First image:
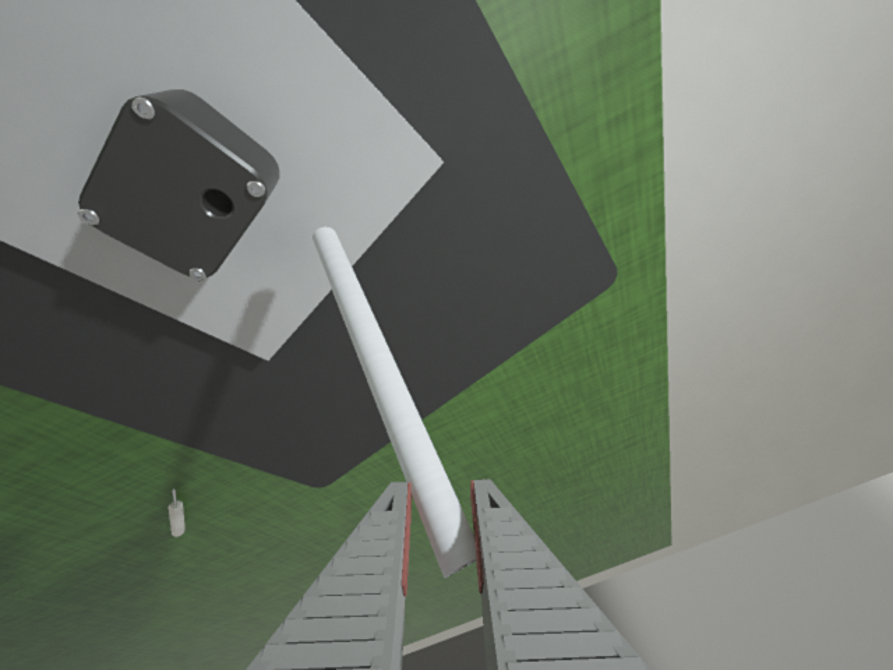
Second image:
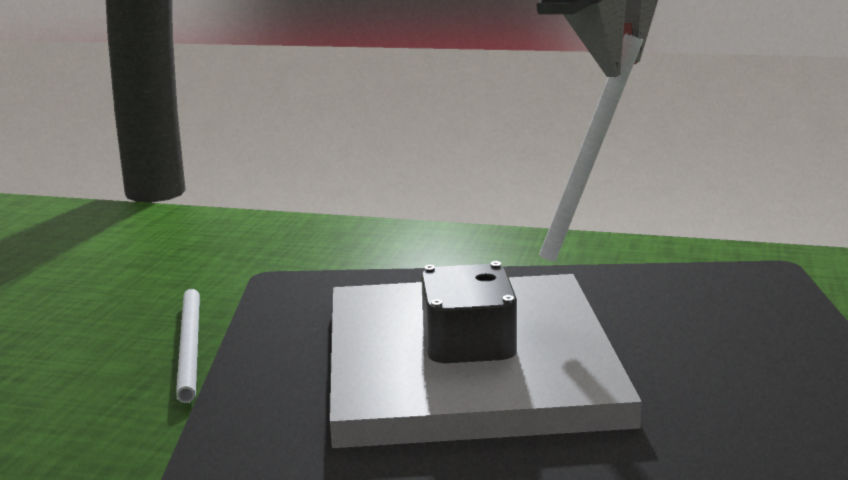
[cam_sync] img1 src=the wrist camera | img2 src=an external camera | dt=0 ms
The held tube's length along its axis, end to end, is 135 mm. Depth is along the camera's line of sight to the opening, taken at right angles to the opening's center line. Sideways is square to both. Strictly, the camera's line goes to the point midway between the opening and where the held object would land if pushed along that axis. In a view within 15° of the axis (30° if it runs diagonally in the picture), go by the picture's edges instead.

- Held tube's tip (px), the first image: (324, 237)
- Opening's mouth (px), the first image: (216, 204)
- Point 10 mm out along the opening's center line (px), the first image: (209, 212)
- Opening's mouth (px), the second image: (485, 277)
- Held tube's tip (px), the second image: (547, 257)
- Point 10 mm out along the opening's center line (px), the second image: (485, 261)
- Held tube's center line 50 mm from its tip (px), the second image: (578, 179)
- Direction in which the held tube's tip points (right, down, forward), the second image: [-0.32, 0.90, 0.31]
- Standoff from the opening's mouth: 3.4 mm
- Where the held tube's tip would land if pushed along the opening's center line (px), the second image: (547, 262)
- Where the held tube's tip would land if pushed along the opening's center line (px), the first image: (325, 234)
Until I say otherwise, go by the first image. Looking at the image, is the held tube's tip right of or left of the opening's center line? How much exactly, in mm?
Right, 40.8 mm
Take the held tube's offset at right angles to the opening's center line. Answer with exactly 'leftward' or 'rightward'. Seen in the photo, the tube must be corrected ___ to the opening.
leftward
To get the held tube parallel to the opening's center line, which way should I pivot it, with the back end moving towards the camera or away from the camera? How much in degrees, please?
Towards, 2°
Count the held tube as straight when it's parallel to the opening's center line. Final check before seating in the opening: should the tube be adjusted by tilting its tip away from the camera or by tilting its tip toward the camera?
It should be adjusted by tilting its tip 2° away from the camera.
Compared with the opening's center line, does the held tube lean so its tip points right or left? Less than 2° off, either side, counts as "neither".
Left
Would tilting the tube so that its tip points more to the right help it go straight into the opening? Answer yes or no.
yes
